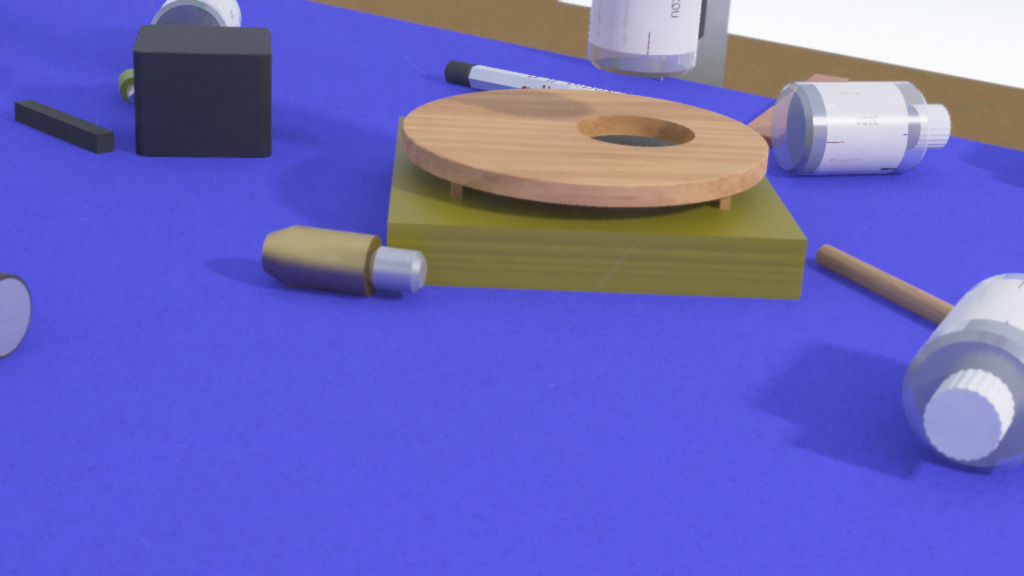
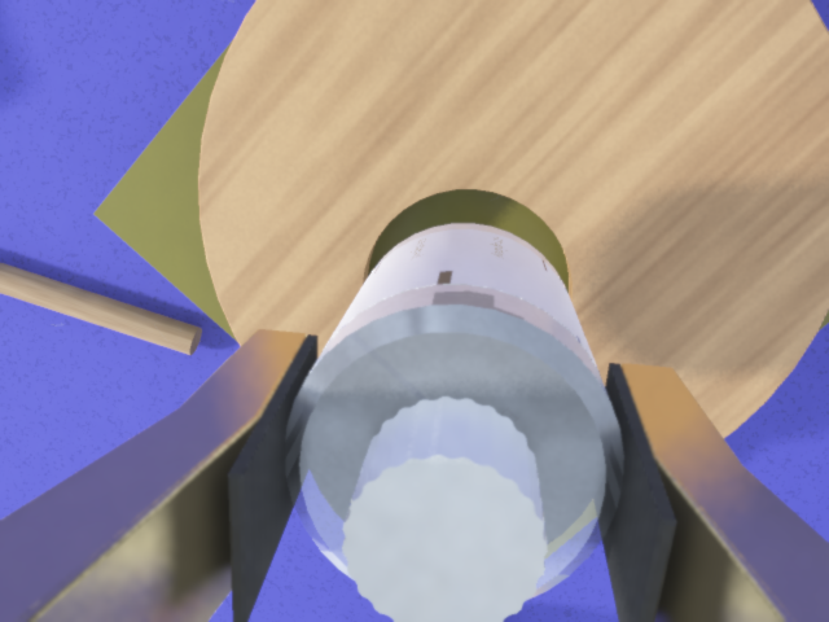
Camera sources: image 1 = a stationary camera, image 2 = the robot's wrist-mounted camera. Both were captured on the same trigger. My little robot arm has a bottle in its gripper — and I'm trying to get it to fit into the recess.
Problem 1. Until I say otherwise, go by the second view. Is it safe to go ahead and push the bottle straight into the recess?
Yes. It's lined up and straight, so push it straight in.
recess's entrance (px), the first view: [635, 130]
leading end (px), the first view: [640, 66]
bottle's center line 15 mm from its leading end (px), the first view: [644, 18]
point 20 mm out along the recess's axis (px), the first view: [640, 67]
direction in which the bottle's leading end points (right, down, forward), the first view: [-0.06, 0.94, 0.35]
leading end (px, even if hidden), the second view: [463, 327]
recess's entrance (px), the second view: [466, 294]
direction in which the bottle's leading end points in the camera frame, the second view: [0.09, -0.27, 0.96]
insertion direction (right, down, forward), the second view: [0.09, -0.27, 0.96]
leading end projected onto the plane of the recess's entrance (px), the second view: [466, 294]
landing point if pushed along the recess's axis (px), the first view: [635, 130]
